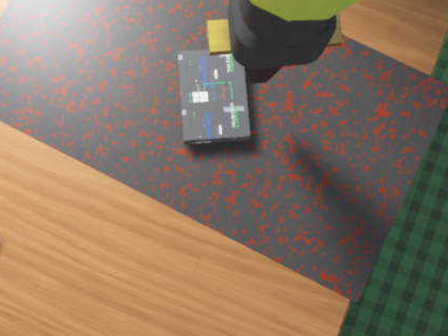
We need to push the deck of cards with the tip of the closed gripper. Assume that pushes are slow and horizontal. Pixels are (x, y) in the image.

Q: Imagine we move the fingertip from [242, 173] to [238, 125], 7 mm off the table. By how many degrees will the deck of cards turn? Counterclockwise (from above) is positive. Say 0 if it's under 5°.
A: 6
